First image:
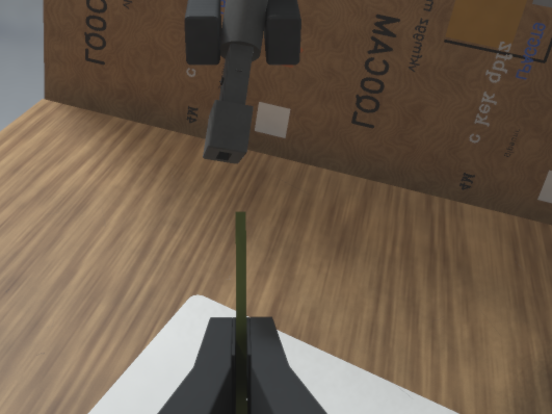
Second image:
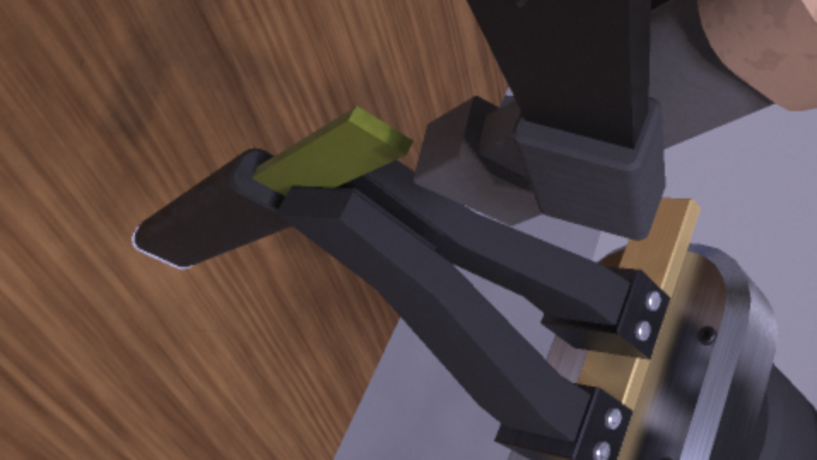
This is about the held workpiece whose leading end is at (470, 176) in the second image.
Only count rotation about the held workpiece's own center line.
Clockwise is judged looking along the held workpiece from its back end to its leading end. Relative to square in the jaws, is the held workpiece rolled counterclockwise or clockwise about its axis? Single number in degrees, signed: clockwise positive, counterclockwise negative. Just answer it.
-8
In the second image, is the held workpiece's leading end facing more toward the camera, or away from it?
away
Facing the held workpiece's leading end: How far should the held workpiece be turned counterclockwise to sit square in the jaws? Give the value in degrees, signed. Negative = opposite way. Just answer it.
+8
